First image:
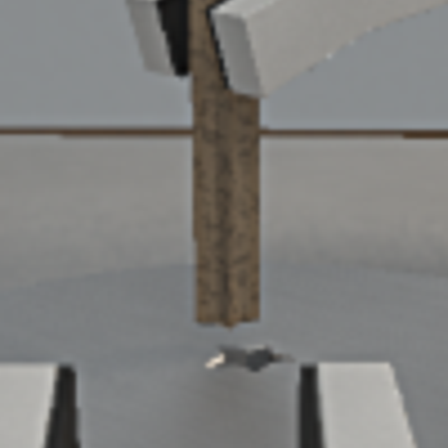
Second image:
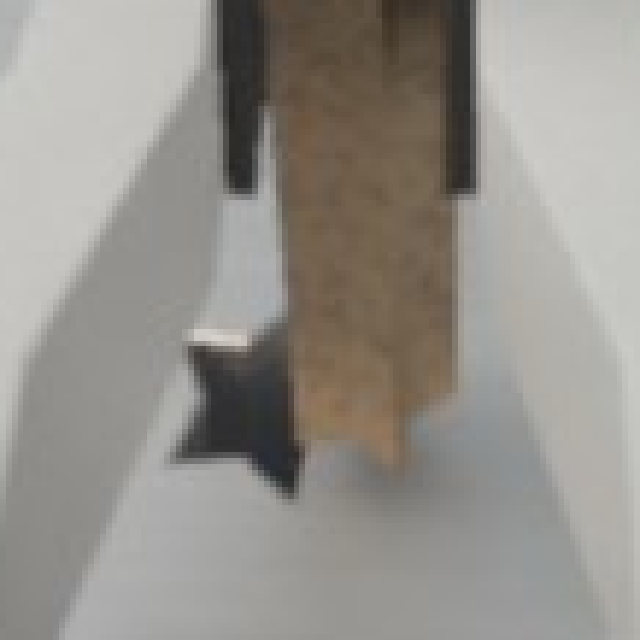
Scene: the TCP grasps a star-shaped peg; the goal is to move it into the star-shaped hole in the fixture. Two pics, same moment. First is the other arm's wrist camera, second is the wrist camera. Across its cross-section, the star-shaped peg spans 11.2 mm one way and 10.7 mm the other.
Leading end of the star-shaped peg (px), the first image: (226, 320)
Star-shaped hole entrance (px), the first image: (249, 357)
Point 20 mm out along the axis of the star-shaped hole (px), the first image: (248, 240)
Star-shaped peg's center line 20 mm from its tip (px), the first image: (225, 208)
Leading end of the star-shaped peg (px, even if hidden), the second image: (371, 397)
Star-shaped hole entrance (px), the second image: (264, 398)
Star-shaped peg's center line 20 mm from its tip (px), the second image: (363, 246)
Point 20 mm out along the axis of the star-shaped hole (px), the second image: (267, 268)
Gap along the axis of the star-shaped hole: 4.5 mm
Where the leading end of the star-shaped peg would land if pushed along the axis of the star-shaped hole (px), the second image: (368, 425)
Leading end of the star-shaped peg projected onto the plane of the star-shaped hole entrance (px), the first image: (226, 345)

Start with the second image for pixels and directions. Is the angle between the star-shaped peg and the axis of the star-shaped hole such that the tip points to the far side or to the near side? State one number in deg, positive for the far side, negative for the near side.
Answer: -3

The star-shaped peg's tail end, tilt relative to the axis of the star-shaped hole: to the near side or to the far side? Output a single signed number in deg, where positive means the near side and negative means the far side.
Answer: -3

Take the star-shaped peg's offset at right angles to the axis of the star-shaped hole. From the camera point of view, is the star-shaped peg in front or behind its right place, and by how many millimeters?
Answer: In front, 1.4 mm

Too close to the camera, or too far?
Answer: Too close.

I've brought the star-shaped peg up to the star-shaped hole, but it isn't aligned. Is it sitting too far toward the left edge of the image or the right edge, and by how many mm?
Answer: The right edge, 7.2 mm

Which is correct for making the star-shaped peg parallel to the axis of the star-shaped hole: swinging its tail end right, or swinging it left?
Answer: Right

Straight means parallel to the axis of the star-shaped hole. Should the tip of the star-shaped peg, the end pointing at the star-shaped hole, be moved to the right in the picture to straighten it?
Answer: No

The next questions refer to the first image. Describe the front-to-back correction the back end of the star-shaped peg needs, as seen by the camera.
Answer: Leaning away from the camera

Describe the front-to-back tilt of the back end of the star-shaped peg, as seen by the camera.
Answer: Leaning toward the camera
